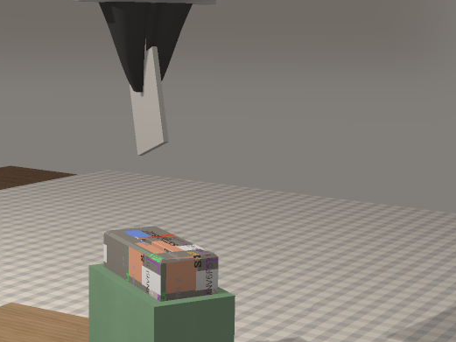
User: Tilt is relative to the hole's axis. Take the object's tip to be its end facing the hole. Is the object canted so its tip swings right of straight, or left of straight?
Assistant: Right
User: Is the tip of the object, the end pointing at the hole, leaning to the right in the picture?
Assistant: Yes
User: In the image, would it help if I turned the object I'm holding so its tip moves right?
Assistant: No
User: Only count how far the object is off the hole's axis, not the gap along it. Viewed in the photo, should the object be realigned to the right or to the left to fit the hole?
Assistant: Right
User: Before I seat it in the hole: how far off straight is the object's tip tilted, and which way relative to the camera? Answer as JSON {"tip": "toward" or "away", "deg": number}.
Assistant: {"tip": "toward", "deg": 18.4}
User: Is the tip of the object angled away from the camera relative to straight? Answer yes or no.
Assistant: no
